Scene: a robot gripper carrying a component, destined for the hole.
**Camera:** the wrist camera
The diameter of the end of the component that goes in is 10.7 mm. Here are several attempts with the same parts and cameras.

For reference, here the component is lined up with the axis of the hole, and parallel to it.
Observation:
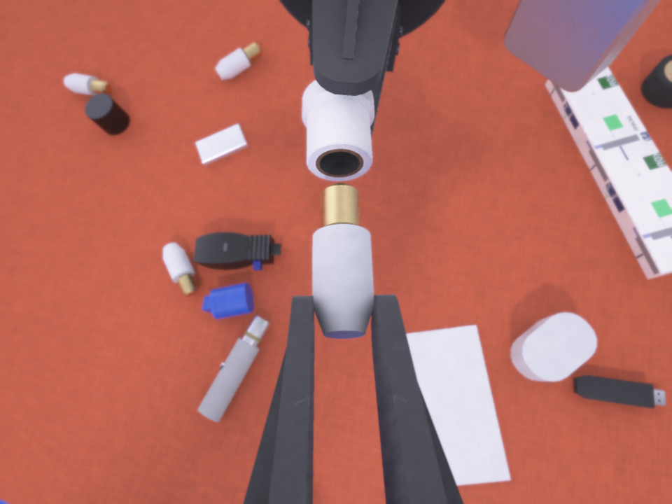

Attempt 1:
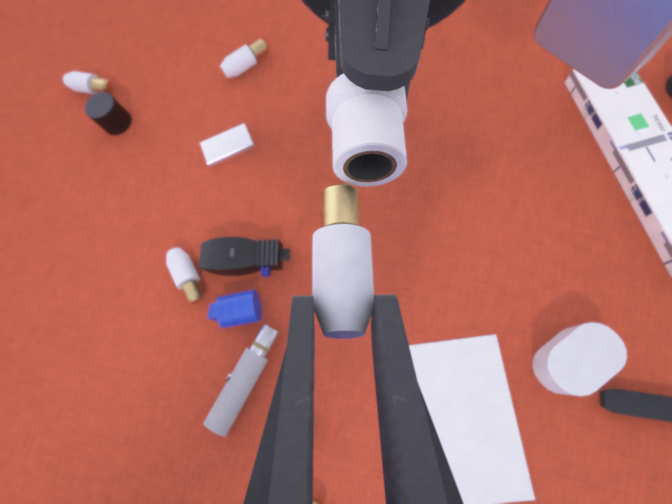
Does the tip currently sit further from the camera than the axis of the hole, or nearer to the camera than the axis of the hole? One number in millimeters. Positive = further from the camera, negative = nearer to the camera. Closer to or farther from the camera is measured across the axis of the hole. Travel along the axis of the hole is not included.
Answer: 9.1
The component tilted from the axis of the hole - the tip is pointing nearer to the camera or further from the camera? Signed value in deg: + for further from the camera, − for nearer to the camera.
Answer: 0
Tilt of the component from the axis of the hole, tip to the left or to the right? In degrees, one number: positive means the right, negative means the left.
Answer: 0
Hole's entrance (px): [369, 167]
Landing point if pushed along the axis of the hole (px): [340, 188]

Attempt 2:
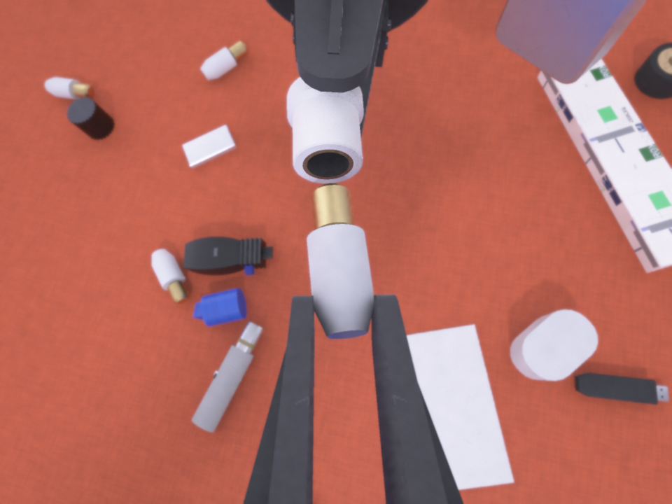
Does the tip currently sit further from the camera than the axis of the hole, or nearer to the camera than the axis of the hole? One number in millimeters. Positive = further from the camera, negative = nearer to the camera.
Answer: 4.8
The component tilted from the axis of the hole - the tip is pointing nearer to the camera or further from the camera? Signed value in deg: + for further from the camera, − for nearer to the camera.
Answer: 0
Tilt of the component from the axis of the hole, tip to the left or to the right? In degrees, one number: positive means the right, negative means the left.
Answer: -3
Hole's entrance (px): [328, 165]
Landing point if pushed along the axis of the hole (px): [329, 175]

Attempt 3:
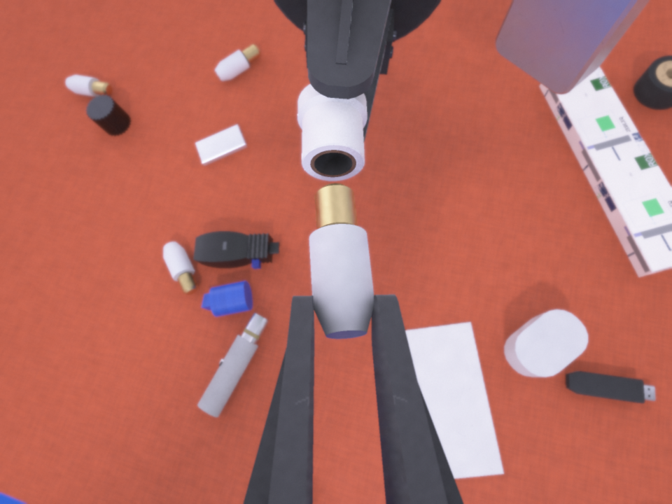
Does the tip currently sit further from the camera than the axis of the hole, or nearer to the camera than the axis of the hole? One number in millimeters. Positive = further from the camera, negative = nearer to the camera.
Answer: -4.0
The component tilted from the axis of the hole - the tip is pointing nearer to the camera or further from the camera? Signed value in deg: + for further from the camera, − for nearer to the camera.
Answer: 0
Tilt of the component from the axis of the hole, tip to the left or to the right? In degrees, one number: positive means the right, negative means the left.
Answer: -3
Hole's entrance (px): [333, 164]
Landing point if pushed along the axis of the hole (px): [333, 155]

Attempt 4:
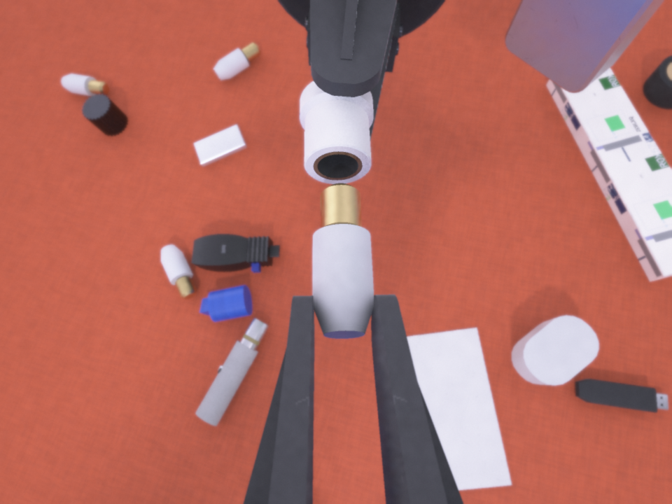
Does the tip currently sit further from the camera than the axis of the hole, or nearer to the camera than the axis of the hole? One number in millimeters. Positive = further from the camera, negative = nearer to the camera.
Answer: 1.7
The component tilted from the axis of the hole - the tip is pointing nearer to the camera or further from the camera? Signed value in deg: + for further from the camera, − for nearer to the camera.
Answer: 0
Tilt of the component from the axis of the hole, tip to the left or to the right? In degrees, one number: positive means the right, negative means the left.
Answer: 0
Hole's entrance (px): [337, 166]
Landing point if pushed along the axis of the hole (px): [339, 170]

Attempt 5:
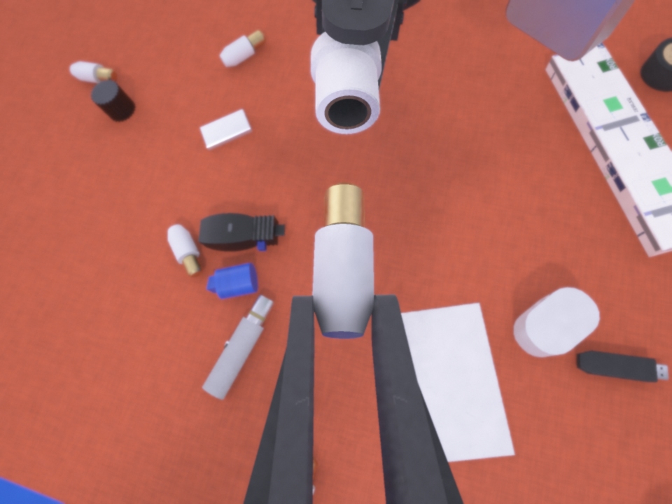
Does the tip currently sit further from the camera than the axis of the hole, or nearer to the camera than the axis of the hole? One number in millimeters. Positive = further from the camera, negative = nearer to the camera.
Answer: 3.2
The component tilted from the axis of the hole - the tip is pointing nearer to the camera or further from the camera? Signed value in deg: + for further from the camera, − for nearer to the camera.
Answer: -2
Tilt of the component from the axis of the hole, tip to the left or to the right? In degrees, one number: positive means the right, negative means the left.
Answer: 2
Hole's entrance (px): [347, 113]
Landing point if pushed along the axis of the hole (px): [342, 121]

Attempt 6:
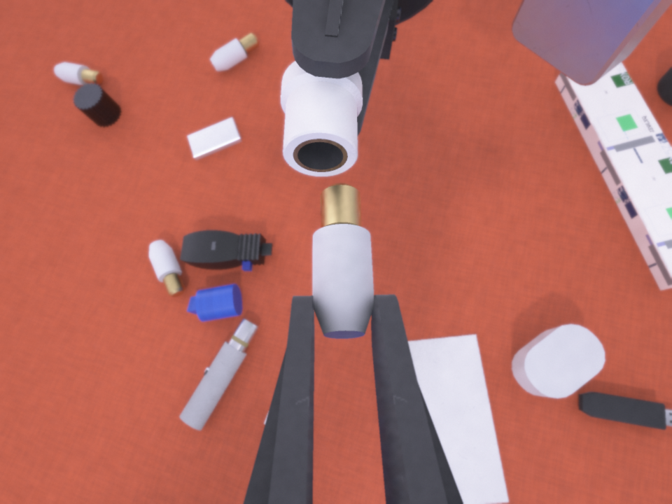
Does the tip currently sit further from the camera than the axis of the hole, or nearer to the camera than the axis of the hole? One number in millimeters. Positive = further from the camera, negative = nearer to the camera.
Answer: 12.0
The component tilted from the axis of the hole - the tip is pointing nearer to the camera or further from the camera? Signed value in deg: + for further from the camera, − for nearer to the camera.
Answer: 0
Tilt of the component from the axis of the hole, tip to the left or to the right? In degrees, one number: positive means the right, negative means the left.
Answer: -1
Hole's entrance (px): [320, 156]
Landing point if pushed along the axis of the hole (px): [340, 183]
